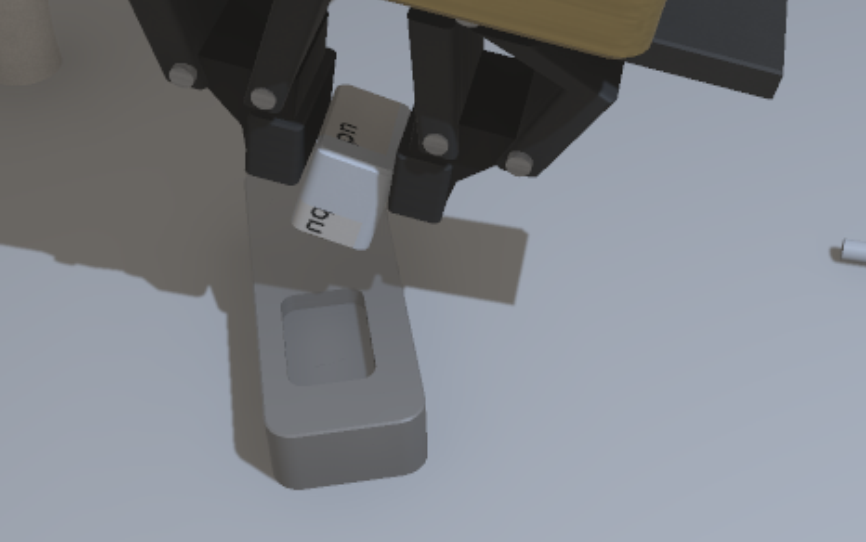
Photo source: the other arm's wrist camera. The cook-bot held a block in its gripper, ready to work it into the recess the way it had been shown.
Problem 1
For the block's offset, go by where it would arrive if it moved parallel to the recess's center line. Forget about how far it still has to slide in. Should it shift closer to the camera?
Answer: Yes
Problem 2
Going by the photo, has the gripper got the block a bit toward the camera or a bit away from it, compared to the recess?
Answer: A bit away from the camera, 16.1 mm.
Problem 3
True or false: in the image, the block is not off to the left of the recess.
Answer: True
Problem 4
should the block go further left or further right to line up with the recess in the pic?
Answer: further left
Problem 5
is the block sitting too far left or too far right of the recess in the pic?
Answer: too far right
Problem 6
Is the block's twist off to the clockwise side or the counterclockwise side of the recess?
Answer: clockwise
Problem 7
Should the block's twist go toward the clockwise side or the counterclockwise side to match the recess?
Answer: counterclockwise
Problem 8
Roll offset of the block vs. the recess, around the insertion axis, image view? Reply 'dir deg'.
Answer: cw 17
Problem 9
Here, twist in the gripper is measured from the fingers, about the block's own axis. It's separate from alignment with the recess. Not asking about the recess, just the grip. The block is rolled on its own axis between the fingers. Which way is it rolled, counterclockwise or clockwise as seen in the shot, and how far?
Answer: Counterclockwise, 4°
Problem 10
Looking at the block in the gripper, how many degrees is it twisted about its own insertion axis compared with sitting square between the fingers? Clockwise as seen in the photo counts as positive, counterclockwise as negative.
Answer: -4°
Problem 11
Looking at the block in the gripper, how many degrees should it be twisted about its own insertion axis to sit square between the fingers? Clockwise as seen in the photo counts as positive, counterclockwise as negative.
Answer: 4°
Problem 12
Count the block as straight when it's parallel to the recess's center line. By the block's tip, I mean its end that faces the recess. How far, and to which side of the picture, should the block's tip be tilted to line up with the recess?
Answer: 20° to the right
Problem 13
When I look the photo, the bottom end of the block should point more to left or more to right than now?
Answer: right
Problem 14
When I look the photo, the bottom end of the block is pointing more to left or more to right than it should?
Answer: left
